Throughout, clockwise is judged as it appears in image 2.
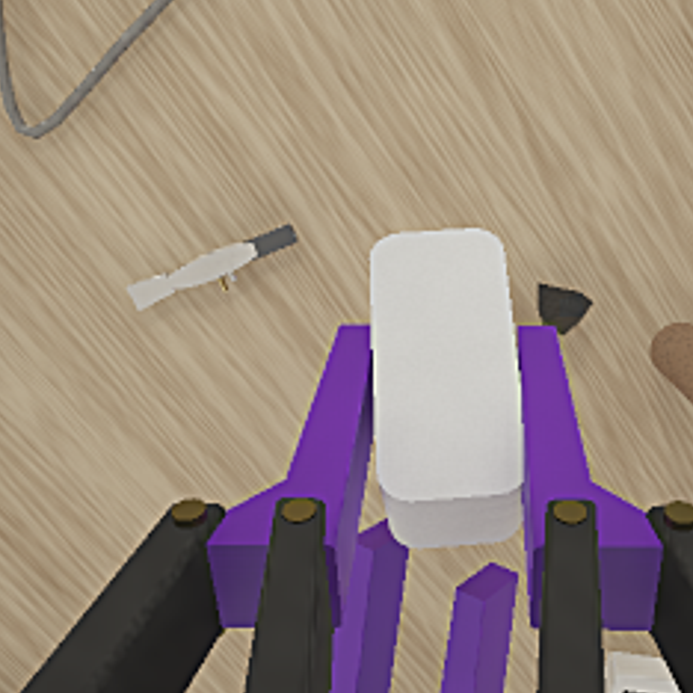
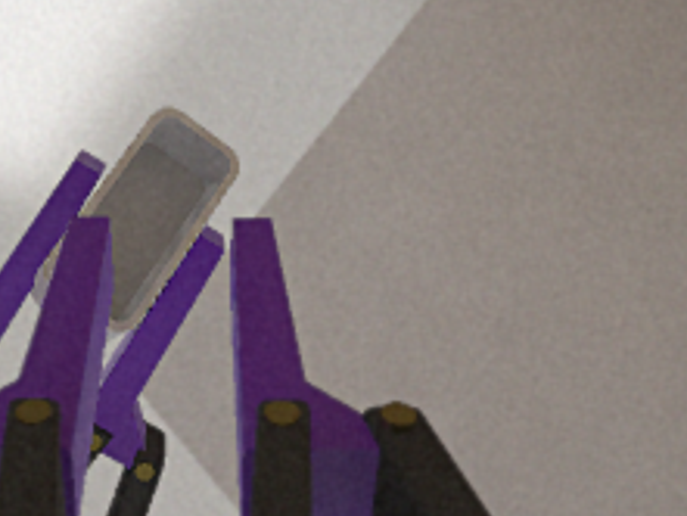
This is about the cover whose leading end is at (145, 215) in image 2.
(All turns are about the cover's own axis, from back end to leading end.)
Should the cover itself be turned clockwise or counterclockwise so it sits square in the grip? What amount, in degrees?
counterclockwise, 5°
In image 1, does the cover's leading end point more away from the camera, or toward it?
away
